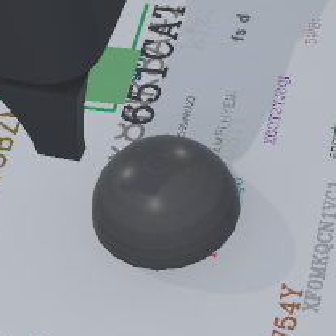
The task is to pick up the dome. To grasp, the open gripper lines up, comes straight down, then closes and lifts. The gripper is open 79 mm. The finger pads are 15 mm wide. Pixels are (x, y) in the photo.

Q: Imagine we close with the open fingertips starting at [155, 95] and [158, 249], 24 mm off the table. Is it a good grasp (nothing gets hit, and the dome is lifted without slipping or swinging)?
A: No
